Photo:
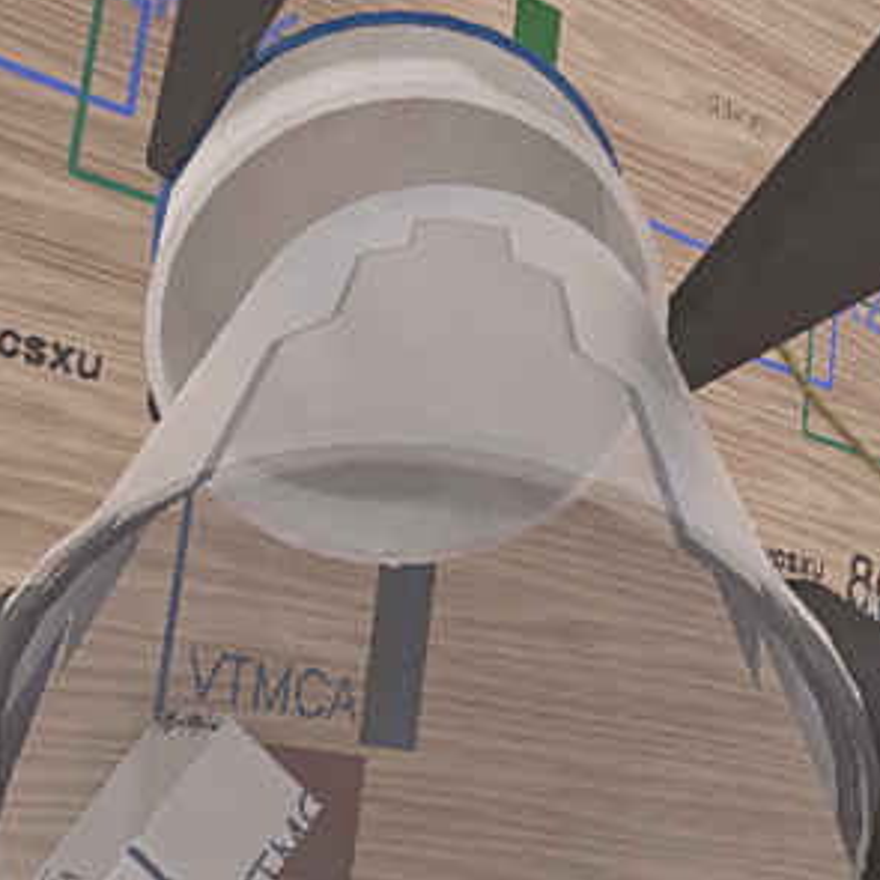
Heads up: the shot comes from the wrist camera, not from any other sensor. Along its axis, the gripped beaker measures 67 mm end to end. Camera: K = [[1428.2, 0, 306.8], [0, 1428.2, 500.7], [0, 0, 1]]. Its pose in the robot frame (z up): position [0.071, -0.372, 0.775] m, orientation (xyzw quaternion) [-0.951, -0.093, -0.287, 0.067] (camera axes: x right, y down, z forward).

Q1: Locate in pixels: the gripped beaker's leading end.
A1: [443, 397]

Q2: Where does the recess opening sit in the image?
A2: [405, 344]

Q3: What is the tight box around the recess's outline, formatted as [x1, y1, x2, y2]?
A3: [160, 97, 651, 552]

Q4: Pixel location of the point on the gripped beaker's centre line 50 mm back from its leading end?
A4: [416, 685]

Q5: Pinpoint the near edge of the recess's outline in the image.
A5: [358, 103]

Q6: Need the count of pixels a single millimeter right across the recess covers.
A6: 8.6

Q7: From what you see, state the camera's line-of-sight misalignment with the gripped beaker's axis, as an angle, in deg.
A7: 27°

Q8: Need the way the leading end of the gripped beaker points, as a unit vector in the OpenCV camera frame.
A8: [0.12, -0.51, 0.85]

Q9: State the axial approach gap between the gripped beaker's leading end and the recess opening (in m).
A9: 0.0144 m

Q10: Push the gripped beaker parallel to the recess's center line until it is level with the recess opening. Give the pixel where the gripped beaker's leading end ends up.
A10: [431, 343]

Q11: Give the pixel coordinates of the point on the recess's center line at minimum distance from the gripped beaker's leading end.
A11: [414, 398]

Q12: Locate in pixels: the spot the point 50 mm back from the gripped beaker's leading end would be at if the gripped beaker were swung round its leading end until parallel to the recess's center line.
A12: [502, 679]

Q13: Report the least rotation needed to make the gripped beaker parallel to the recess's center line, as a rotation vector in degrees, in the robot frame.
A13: [-4, 6, 3]

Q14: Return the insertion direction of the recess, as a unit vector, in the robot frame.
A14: [0.35, 0.64, -0.68]

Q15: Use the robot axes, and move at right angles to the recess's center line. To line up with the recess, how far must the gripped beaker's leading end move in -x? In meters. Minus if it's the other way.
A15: 0.0024

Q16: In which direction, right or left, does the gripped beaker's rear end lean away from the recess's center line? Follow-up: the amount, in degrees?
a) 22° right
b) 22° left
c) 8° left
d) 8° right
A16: c

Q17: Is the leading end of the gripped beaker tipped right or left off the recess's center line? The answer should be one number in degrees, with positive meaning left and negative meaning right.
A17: -8
